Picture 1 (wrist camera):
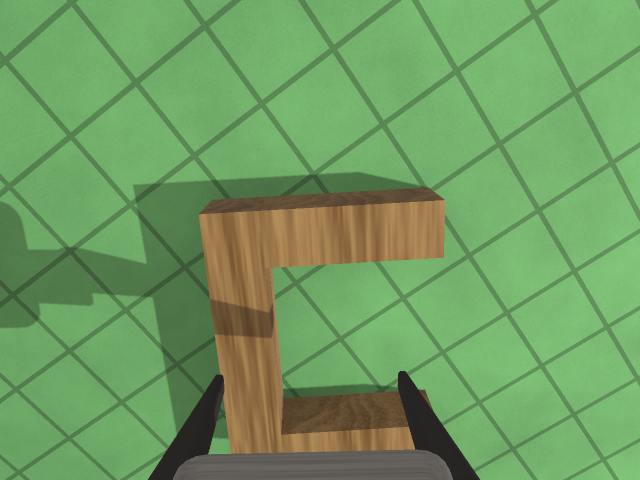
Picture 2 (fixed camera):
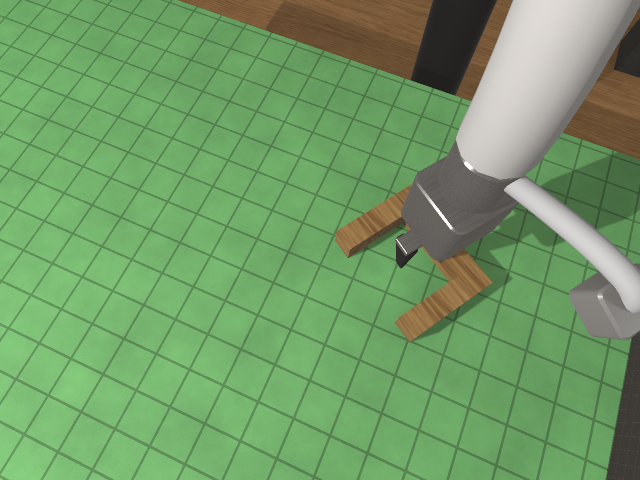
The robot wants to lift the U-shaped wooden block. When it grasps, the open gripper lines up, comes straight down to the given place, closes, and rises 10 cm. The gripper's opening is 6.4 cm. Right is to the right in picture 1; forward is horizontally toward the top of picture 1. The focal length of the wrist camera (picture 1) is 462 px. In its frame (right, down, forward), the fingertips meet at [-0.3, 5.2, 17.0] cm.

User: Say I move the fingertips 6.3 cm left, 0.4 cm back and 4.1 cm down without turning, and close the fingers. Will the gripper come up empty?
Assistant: Yes

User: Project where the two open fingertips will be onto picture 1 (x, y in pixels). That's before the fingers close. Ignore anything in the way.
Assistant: [99, 340] and [242, 337]

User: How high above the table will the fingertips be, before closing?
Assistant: 1.3 cm

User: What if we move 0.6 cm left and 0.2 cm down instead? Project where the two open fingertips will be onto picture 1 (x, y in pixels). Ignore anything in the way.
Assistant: [209, 380] and [382, 376]

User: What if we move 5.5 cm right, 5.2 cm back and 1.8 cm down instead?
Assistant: [364, 459] and [508, 455]

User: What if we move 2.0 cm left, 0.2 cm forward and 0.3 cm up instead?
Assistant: [166, 383] and [345, 380]

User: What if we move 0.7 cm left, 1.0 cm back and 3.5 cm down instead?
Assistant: [222, 355] and [365, 352]

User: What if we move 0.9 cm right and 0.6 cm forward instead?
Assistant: [246, 368] and [422, 365]
